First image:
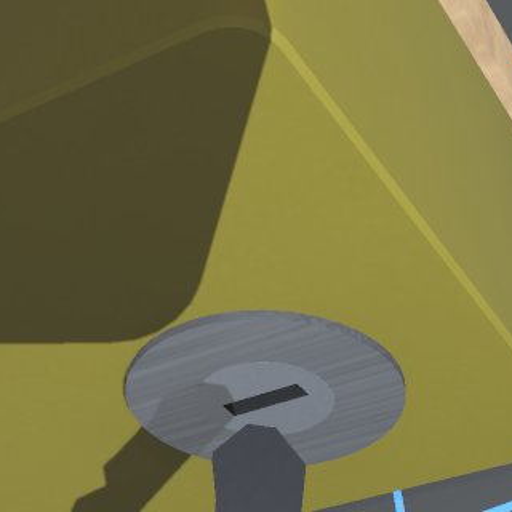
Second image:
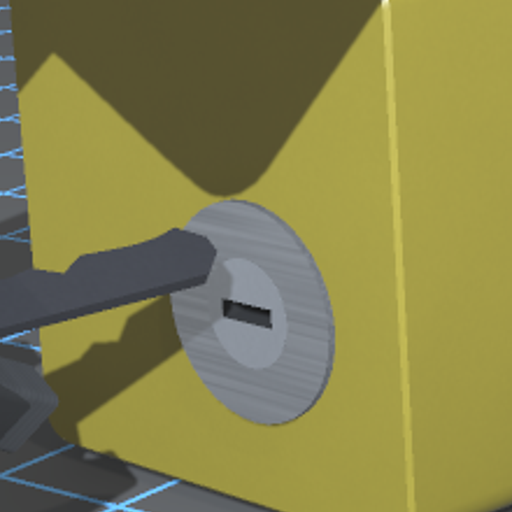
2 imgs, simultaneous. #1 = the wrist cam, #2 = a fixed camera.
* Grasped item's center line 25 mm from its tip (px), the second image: [33, 295]
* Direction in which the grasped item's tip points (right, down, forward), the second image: [0.89, -0.24, 0.38]
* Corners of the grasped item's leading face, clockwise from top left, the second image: [206, 236], [217, 250], [213, 261], [202, 247]
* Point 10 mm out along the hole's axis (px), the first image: [262, 491]
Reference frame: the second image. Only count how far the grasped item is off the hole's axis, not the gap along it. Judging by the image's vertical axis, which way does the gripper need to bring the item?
Down
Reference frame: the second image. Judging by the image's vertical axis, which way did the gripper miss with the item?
Up
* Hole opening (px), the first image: [265, 399]
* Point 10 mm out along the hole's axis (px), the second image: [186, 333]
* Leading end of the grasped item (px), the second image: [209, 249]
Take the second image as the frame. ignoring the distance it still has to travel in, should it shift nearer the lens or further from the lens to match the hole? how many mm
further from the lens, 11 mm
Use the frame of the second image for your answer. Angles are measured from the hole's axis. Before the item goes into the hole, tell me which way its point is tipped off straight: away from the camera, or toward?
Toward
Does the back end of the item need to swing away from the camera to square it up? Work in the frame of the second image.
No
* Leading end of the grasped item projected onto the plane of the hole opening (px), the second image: [281, 226]
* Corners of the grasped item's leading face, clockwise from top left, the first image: [247, 423], [276, 427], [274, 437], [246, 433]
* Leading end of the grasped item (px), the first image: [261, 430]
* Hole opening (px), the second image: [246, 313]
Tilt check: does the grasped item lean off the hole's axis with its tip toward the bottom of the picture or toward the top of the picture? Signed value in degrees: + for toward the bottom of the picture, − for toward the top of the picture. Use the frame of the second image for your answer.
3
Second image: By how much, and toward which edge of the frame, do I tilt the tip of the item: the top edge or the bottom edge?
3° toward the top edge
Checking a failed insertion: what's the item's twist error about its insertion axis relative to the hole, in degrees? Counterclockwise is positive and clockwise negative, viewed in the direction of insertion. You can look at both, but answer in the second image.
-34°
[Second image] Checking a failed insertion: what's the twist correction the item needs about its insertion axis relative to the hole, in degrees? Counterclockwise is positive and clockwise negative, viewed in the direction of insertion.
34°
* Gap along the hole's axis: 0.012 m
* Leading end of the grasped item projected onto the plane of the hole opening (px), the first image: [264, 319]
